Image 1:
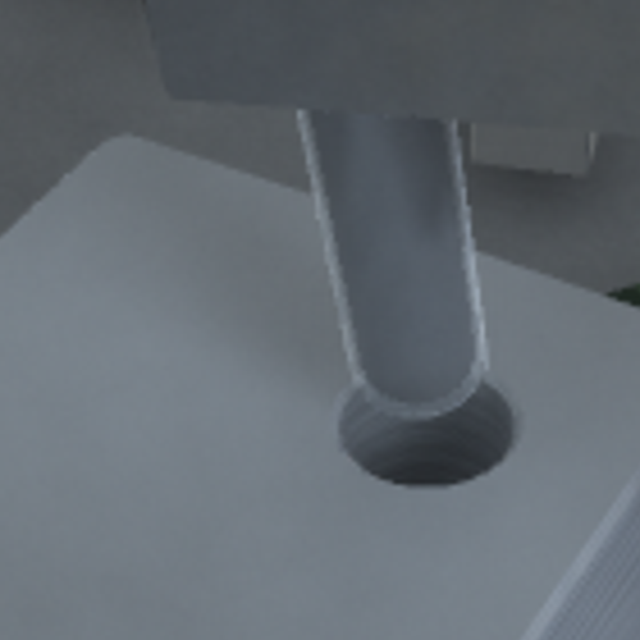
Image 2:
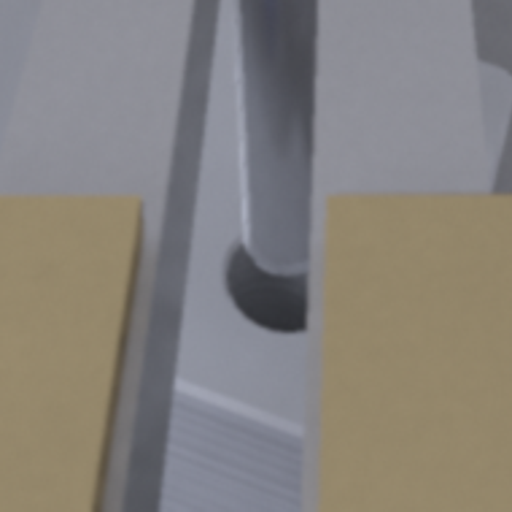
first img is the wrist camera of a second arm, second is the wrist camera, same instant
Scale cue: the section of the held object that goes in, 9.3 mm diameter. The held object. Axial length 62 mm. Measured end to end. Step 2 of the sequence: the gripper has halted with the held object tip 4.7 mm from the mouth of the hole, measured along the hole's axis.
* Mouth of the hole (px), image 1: (426, 419)
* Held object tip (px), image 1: (420, 370)
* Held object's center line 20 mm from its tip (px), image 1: (385, 163)
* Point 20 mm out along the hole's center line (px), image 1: (428, 190)
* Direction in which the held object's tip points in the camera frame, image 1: [0.07, 0.59, 0.81]
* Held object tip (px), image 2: (288, 242)
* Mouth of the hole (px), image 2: (285, 275)
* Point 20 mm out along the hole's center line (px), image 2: (312, 143)
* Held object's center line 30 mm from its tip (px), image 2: (281, 12)
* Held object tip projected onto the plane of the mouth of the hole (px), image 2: (282, 272)
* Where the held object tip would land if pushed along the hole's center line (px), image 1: (420, 420)

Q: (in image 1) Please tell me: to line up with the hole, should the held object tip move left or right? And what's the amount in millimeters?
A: 0 mm

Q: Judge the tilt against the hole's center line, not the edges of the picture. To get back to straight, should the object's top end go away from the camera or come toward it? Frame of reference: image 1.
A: Away

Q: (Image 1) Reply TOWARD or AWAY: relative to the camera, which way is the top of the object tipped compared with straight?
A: TOWARD
